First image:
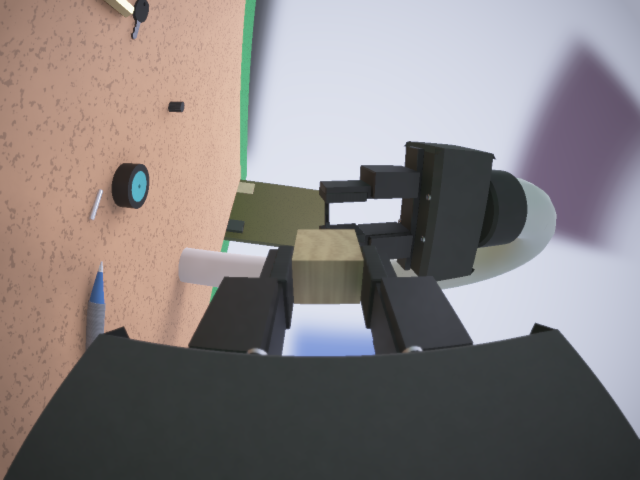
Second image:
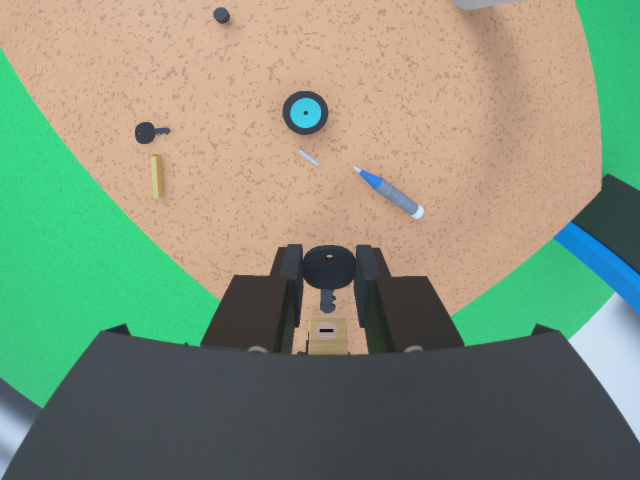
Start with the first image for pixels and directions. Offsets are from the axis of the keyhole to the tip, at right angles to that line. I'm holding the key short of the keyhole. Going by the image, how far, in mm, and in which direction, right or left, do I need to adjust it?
6.0 mm, left
